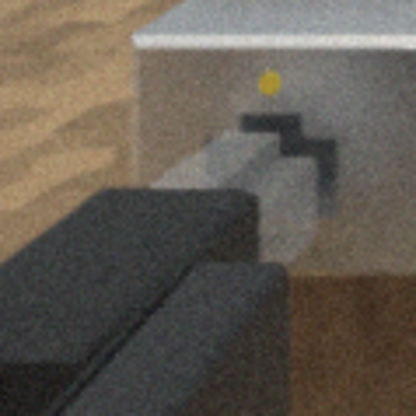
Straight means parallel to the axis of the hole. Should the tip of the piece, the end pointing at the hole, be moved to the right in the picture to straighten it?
No
